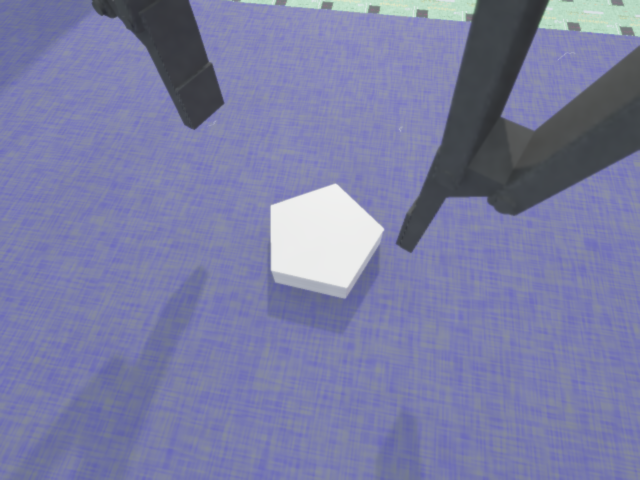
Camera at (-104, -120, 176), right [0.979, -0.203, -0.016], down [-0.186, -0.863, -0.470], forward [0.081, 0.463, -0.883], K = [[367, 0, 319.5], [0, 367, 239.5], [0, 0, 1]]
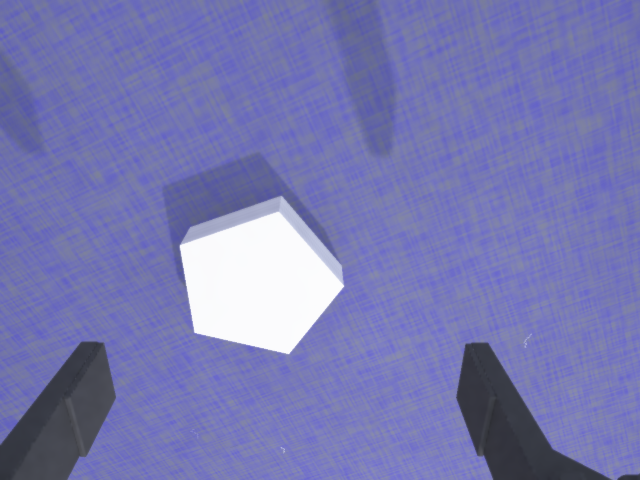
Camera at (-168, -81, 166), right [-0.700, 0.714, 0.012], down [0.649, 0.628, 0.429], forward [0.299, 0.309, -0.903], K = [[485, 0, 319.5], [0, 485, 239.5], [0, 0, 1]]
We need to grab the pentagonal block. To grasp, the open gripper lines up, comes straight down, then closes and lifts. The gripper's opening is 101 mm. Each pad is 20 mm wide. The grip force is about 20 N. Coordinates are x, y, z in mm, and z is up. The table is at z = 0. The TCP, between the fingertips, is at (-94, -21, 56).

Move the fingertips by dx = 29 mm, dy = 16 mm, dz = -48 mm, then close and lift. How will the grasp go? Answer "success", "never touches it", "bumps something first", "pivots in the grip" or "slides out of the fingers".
slides out of the fingers

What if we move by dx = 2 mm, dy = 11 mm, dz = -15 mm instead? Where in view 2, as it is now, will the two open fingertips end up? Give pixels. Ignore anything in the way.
(153, 361) and (463, 362)

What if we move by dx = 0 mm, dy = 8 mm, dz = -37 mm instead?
(167, 313) and (446, 314)

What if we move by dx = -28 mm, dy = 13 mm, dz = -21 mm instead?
(221, 298) and (537, 300)

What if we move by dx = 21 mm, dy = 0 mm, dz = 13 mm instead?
(49, 445) and (413, 445)

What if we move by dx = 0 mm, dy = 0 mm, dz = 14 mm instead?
(90, 407) and (475, 407)

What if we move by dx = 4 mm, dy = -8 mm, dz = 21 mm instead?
(40, 420) and (449, 420)
